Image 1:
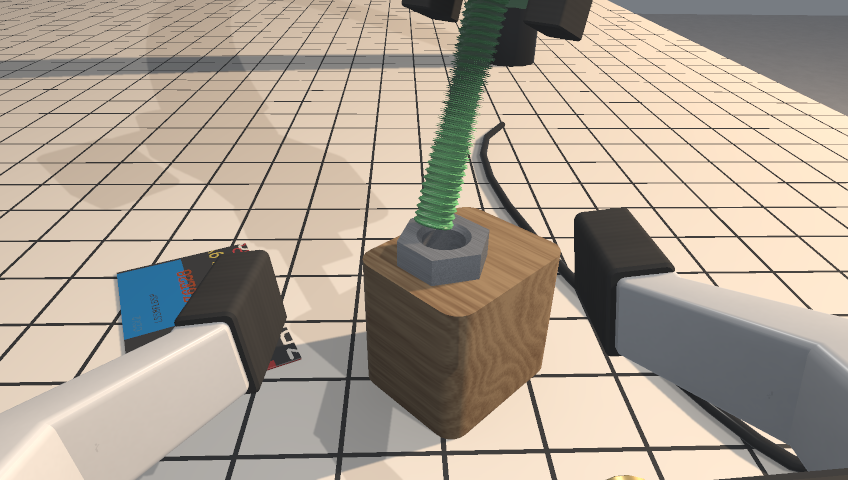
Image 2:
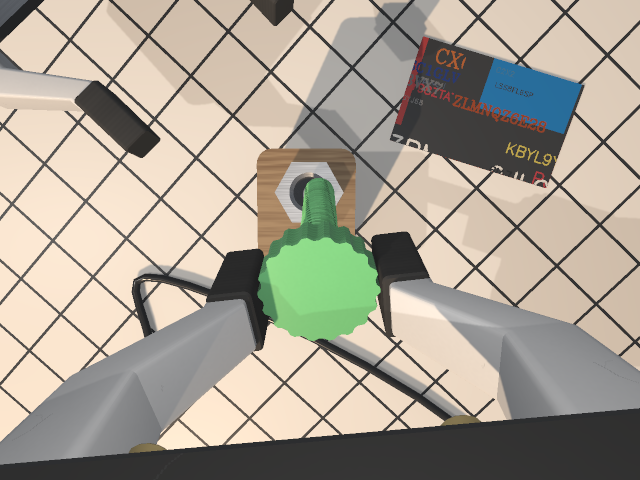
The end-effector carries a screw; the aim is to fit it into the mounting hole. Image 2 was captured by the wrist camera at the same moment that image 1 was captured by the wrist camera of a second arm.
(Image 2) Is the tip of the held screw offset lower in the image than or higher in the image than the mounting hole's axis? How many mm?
0.3 mm higher

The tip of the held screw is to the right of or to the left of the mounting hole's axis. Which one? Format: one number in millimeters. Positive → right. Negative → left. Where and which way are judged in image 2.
4.3

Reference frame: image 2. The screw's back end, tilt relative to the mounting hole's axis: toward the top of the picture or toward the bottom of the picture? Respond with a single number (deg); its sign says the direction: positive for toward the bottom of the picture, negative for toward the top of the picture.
20

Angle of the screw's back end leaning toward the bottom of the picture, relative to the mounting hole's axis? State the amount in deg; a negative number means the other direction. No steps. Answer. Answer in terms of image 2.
20

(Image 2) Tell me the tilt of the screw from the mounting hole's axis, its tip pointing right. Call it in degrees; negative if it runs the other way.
-3

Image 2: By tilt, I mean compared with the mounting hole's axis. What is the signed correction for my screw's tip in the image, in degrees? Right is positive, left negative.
3°
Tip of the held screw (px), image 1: [432, 224]
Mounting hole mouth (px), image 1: [444, 235]
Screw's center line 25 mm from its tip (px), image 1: [453, 139]
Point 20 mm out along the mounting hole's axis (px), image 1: [446, 171]
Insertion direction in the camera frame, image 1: [-0.01, 0.85, 0.52]
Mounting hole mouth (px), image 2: [308, 192]
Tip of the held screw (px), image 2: [319, 191]
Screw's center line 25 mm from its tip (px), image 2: [319, 215]
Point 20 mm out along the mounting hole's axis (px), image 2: [304, 191]
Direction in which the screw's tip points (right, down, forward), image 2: [0.00, -0.45, 0.89]
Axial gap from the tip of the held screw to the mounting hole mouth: 2.0 mm
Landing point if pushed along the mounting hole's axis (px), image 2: [319, 191]
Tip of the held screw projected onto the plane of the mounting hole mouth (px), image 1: [432, 230]

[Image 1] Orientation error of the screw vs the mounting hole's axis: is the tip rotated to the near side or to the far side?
Near side

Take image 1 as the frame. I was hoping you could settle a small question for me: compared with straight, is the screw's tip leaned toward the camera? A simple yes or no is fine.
Yes
